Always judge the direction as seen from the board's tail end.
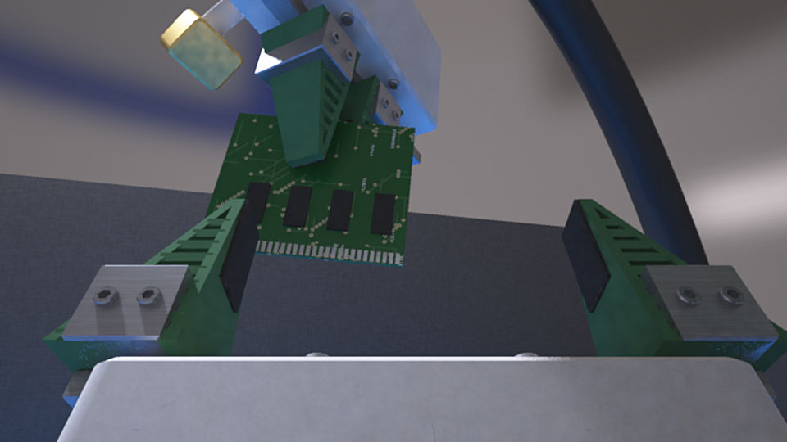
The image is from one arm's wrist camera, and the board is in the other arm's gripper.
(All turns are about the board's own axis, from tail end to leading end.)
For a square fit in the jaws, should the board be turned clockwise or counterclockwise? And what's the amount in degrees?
clockwise, 31 degrees

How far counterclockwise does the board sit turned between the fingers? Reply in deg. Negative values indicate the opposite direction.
31
